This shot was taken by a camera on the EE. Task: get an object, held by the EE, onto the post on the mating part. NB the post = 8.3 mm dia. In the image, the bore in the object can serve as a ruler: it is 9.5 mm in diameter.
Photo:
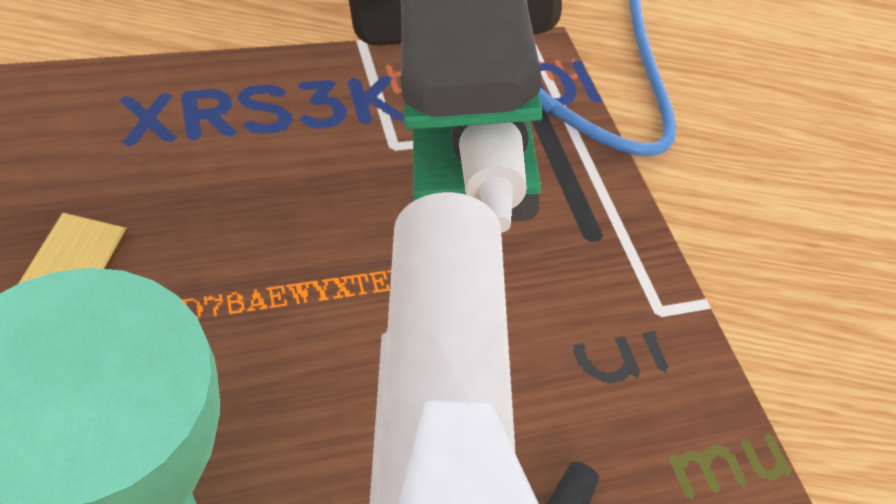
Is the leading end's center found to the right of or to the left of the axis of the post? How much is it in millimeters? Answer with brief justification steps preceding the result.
Leading end at (447, 230), post at (500, 224)
Gap along the axis ≈ 5.0 mm
Pushed straight on, it lands at (446, 201)
Its miss has a component of 51.9 px to the left
Scale that way ≈ 8.6 px/mm
Offset = 51.9 / 8.6 = 6.0 mm
=> Left, 6.0 mm
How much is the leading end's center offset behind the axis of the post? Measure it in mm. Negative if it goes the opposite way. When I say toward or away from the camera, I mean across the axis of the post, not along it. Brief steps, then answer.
Leading end at (447, 230), post at (500, 224)
Gap along the axis ≈ 5.0 mm
Pushed straight on, it lands at (446, 201)
Its miss has a component of 27.7 px toward the viewer
Scale that way ≈ 6.47 px/mm
Offset = 27.7 / 6.47 = 4.3 mm
=> -4.3
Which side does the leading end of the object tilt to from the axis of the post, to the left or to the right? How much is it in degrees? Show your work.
Leading end at (447, 230)
20 mm back along its center line: (447, 378)
If it were straight, that would be at (454, 375)
The difference has a component of 7.3 px to the left
At about 10.7 px/mm, that's 7.3 / 10.7 = 0.7 mm
Its tail end leans asin(0.7 / 20) = 2° that way, so its leading end points to the right
=> Right, 2 degrees
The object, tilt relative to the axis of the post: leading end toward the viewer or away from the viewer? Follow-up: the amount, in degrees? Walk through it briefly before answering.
If it were straight, the object would be seen about 42° from end-on
It's seen about 44° from end-on
Its tail end leans 44 - 42 = 2° away from the viewer, so its leading end points toward the viewer
=> Toward, 2 degrees
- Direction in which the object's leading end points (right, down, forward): [0.00, -0.71, 0.71]
